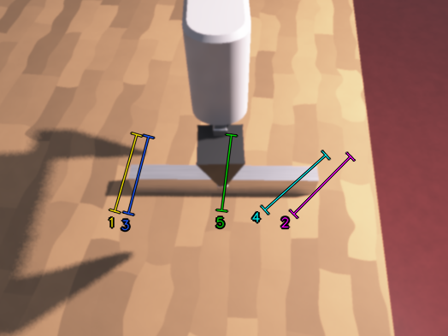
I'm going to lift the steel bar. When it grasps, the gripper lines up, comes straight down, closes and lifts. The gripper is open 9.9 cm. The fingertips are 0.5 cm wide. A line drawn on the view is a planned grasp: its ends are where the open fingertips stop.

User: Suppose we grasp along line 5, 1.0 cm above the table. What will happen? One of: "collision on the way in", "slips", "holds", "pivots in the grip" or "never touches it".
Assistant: holds
